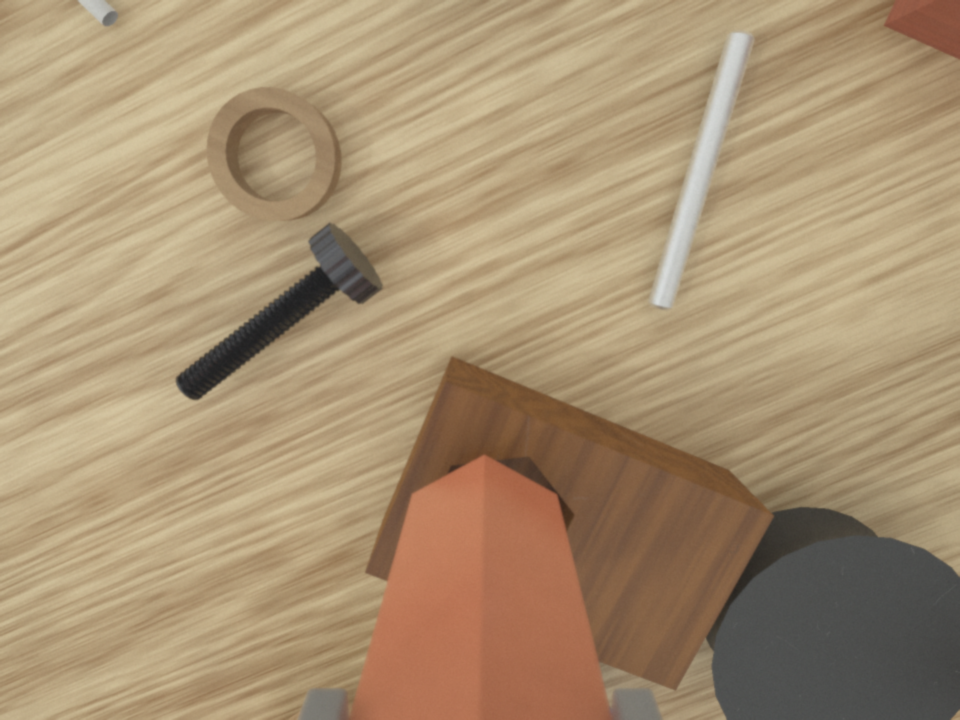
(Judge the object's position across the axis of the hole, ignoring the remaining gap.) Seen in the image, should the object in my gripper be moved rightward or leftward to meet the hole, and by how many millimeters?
Rightward, 3 mm
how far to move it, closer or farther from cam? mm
farther, 3 mm
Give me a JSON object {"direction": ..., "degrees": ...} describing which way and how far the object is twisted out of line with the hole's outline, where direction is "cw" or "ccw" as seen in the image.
{"direction": "ccw", "degrees": 23}
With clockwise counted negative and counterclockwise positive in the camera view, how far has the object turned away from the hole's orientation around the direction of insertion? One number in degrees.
+23°
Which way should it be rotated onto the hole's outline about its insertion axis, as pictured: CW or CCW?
CW
